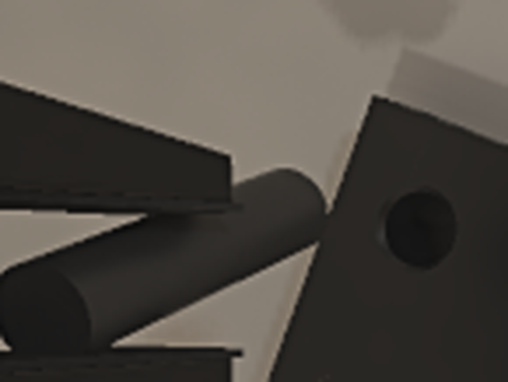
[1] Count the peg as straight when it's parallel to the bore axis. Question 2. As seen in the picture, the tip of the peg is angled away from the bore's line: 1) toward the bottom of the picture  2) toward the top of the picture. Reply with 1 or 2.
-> 2

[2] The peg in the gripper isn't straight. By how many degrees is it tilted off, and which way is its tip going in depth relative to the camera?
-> 3°, tip away from the camera

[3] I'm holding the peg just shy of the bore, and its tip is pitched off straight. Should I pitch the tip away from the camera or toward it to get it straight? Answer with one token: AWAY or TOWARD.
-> TOWARD
